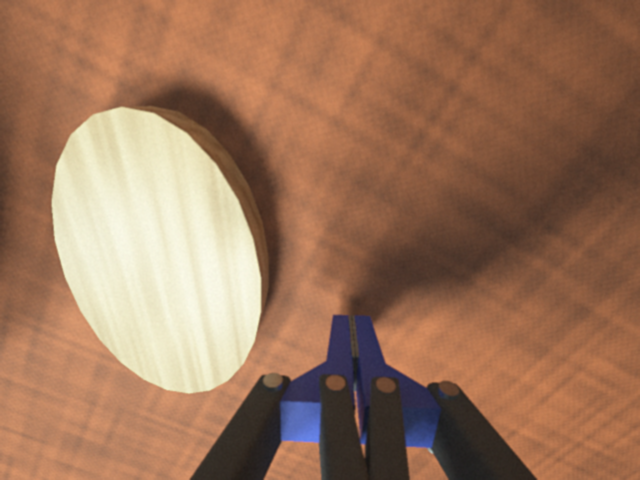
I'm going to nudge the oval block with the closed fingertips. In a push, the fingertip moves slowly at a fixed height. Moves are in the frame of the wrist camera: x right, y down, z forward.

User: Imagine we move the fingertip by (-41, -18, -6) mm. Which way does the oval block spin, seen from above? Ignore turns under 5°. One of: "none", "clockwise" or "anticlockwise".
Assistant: none

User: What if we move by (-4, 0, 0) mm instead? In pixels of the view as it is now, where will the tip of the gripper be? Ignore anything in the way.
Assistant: (337, 331)

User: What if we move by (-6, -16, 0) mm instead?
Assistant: (333, 285)
